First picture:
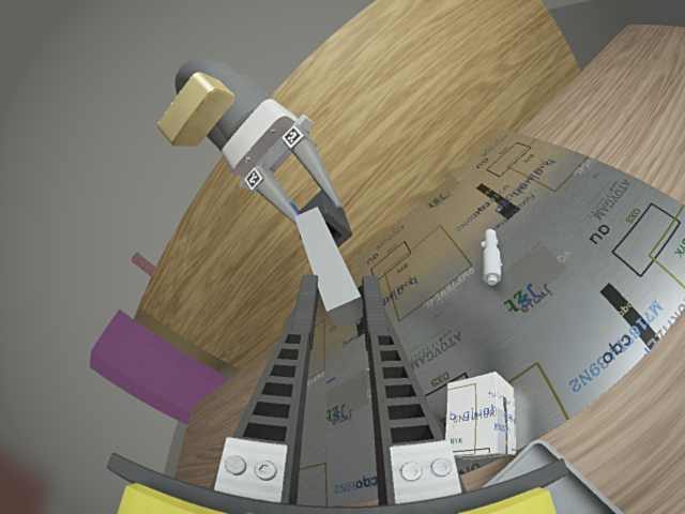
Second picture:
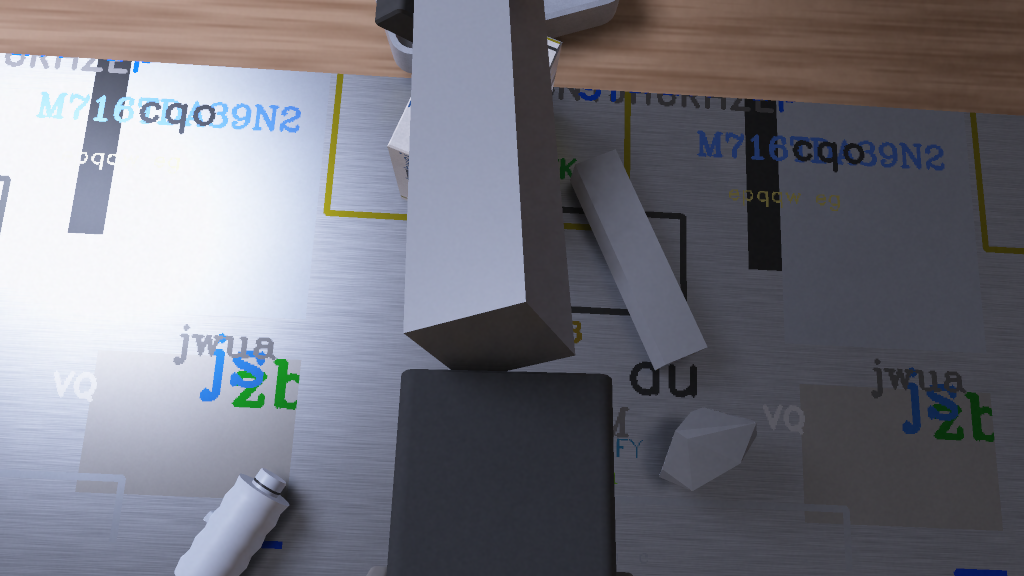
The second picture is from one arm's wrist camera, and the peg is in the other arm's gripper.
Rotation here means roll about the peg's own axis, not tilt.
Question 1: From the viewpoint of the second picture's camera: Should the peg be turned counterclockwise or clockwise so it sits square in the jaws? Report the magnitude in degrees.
18° counterclockwise

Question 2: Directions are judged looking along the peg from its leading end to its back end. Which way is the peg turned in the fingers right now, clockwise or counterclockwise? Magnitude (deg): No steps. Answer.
18° clockwise

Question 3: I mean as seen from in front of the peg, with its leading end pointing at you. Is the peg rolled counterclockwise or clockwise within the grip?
clockwise

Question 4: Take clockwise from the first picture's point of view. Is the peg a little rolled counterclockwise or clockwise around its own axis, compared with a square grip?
counterclockwise
